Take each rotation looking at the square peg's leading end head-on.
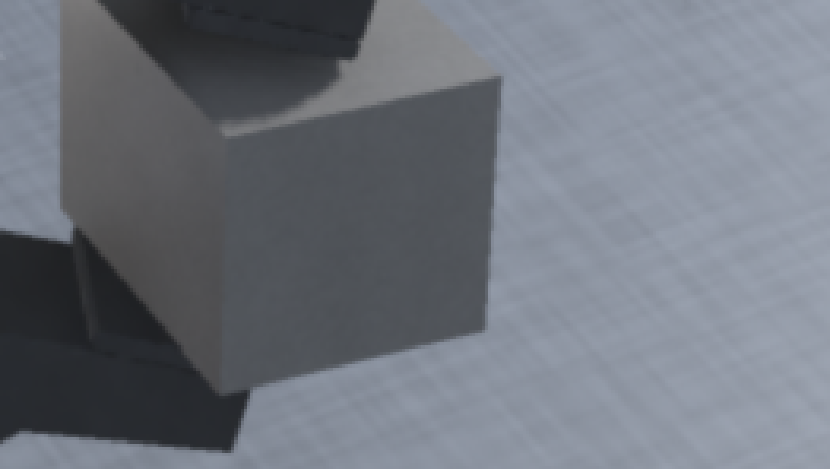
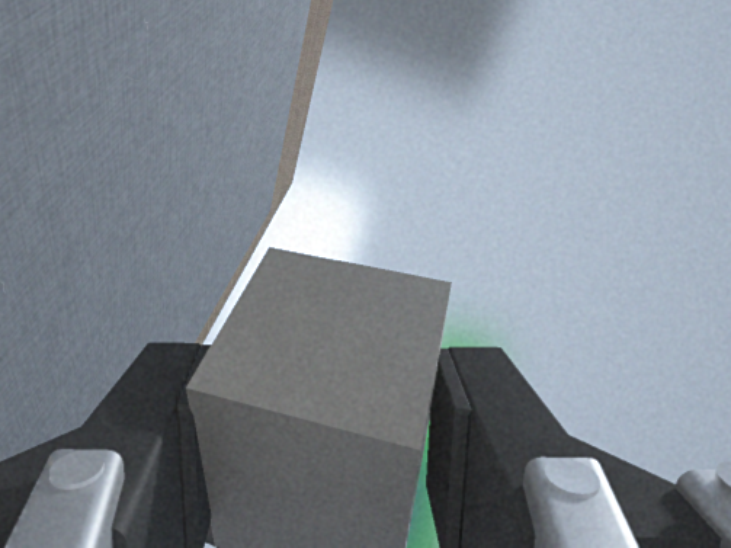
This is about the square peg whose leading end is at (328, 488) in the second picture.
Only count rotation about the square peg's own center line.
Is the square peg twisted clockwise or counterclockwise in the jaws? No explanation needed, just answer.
counterclockwise
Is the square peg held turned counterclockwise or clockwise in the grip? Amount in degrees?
16° counterclockwise
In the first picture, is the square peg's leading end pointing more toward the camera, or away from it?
toward
